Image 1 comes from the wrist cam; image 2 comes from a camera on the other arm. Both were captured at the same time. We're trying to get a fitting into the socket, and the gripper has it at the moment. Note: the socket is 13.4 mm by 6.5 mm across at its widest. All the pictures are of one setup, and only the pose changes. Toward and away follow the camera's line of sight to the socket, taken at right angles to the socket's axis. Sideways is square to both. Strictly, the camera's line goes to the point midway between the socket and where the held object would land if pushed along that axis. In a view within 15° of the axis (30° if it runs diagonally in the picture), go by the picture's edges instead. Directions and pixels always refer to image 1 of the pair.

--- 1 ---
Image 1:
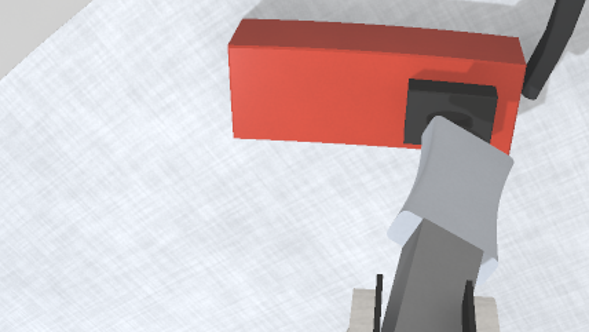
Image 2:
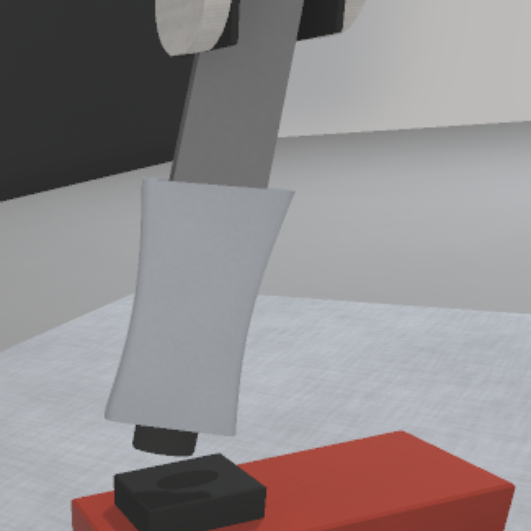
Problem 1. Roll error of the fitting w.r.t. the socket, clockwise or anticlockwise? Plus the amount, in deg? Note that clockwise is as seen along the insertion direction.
23° clockwise
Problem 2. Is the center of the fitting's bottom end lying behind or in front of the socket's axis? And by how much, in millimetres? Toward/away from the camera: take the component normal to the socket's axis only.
1.1 mm behind
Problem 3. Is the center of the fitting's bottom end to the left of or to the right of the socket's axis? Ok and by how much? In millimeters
5.2 mm right
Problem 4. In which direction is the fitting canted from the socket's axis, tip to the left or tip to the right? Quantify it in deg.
10° right
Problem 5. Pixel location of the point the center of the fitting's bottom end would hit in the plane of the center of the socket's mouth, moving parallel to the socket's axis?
(469, 123)
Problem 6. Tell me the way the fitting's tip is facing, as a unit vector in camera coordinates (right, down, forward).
[0.18, -0.66, 0.73]

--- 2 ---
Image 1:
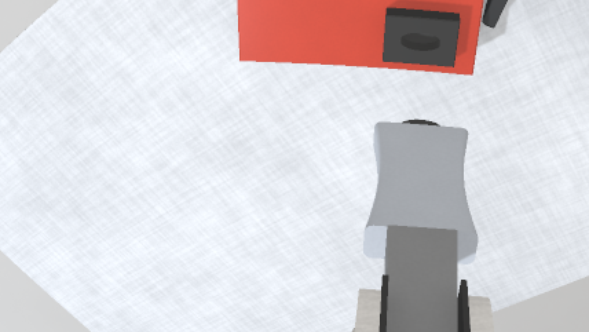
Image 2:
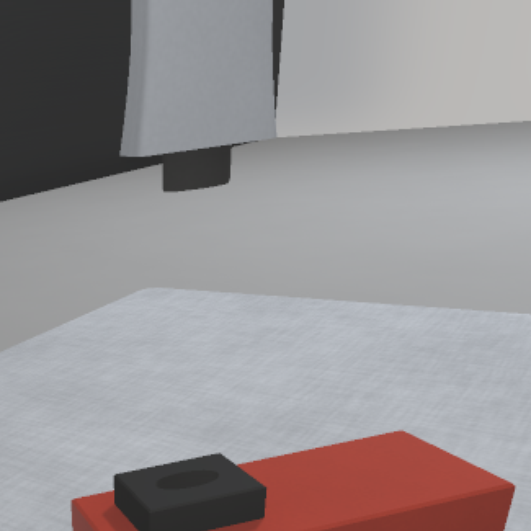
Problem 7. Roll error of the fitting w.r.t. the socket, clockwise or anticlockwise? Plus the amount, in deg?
0°
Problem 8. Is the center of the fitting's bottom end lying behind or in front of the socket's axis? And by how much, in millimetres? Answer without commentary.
0.0 mm
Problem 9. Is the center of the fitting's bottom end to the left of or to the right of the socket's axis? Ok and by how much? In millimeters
0.0 mm
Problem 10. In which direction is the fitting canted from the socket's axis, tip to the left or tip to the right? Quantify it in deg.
0°
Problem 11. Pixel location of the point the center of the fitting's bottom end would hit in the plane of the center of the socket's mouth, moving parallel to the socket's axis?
(420, 41)
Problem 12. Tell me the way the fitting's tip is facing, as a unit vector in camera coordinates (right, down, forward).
[0.00, -0.70, 0.72]

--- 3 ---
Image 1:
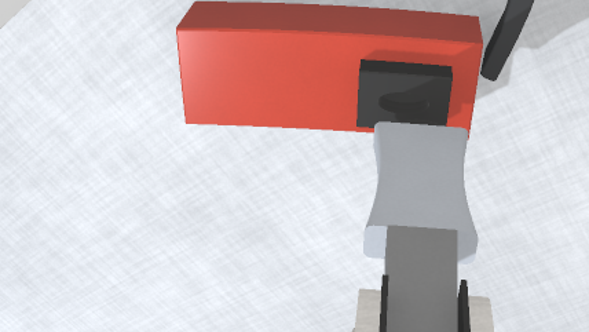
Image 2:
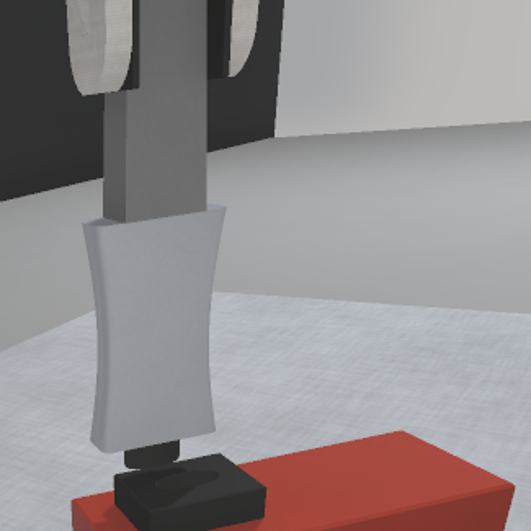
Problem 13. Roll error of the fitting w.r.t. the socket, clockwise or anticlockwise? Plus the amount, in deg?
0°
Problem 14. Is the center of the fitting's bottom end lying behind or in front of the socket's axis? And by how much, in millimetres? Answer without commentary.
5.7 mm behind
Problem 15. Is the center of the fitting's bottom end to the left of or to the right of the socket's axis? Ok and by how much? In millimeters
4.6 mm right
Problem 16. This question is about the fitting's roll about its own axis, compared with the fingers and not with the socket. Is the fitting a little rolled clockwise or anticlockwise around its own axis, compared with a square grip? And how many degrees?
0°
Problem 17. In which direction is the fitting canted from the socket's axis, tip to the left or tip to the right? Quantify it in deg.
0°
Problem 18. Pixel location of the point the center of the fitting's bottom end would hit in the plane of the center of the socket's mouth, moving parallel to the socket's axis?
(420, 122)
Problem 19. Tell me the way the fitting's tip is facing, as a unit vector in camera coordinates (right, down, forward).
[0.00, -0.70, 0.72]

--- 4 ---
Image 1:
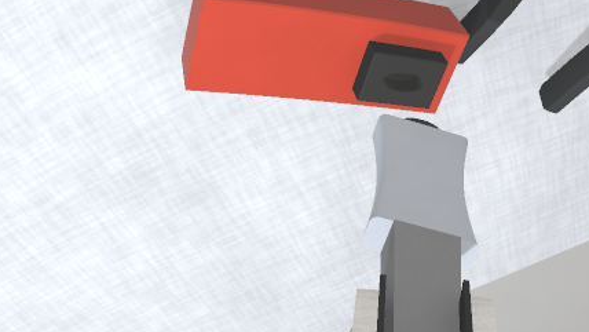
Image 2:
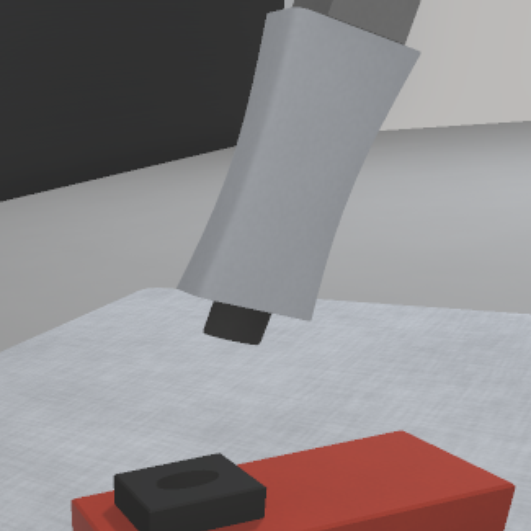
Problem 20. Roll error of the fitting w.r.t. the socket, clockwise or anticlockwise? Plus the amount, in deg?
1° anticlockwise
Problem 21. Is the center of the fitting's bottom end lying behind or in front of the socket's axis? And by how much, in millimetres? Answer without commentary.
6.5 mm in front
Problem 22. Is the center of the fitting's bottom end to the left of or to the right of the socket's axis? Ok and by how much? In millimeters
1.9 mm left
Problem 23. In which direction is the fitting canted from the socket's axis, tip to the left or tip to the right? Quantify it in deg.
14° right
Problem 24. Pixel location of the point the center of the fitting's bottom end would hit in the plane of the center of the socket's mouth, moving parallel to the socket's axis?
(389, 70)
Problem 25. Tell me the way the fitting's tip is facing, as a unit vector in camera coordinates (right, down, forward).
[0.00, -0.70, 0.72]

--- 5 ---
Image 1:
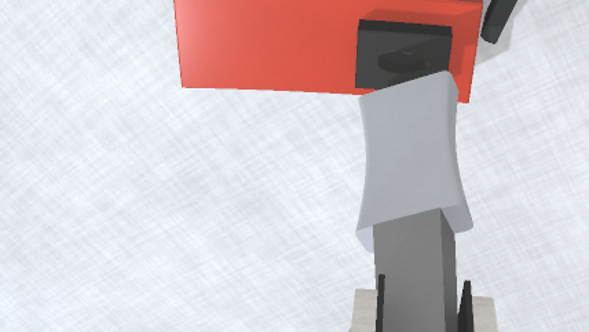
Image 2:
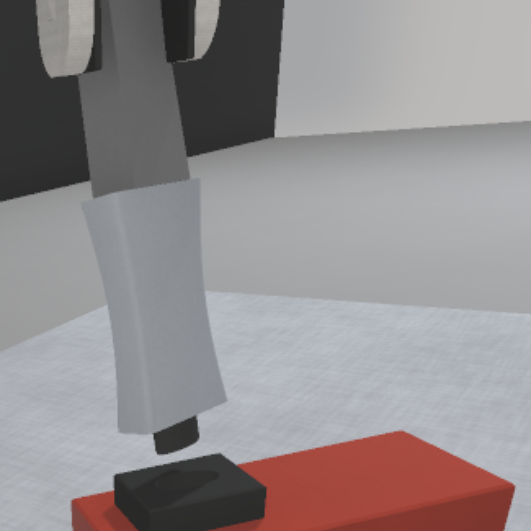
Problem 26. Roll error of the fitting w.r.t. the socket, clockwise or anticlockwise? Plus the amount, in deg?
25° anticlockwise
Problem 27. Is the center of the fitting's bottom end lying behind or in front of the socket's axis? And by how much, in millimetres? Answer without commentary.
1.2 mm behind
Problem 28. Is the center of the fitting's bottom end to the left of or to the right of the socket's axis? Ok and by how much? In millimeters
1.5 mm right
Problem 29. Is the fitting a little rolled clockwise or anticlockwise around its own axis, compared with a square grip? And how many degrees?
25° anticlockwise
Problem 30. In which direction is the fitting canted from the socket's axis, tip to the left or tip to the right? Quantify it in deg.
3° left
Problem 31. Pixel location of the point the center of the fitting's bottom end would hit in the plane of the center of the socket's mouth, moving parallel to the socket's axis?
(408, 67)
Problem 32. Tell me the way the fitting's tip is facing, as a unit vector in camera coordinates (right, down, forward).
[-0.04, -0.84, 0.54]
